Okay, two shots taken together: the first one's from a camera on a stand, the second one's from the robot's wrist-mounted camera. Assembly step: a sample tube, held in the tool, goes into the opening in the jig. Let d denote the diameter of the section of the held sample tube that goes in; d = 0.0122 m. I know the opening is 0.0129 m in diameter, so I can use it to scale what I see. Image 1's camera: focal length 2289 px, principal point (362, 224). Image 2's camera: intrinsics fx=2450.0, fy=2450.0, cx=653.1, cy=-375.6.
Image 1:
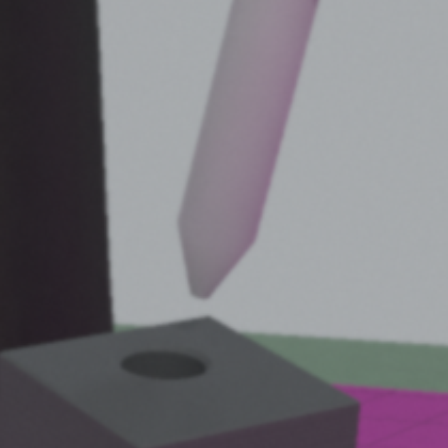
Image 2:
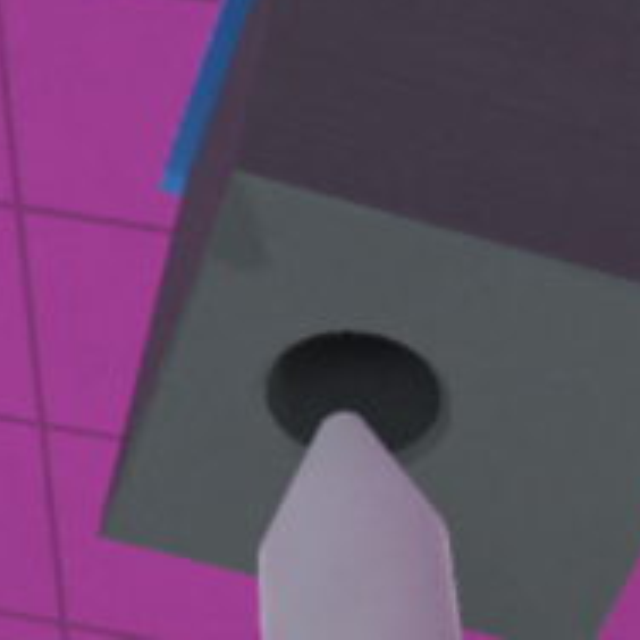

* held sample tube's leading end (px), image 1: (199, 294)
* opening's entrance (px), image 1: (163, 361)
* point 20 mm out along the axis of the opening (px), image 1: (172, 235)
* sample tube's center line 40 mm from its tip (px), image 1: (262, 51)
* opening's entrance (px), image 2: (351, 404)
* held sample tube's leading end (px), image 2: (342, 429)
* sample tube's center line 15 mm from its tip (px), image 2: (358, 604)
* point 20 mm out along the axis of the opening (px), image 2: (318, 635)
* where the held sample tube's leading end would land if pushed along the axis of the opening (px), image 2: (356, 332)
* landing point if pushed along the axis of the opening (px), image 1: (195, 350)

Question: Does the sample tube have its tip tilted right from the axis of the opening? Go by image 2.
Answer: no

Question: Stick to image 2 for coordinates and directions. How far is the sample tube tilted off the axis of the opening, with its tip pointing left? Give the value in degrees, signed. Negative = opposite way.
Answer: 10

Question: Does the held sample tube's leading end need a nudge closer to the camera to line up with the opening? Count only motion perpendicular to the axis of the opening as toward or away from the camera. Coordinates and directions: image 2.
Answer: no

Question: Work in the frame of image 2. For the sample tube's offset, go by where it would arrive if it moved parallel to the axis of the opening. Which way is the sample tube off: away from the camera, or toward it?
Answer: toward

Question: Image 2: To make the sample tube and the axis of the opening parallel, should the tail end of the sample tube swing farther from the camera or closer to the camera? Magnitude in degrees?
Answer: farther, 3°

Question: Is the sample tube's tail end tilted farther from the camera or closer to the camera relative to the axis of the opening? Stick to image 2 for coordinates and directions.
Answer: closer

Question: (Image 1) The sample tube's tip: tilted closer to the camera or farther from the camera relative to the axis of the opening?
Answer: farther

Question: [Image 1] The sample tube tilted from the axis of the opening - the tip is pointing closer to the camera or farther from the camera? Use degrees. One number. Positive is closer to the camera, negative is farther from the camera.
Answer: -5
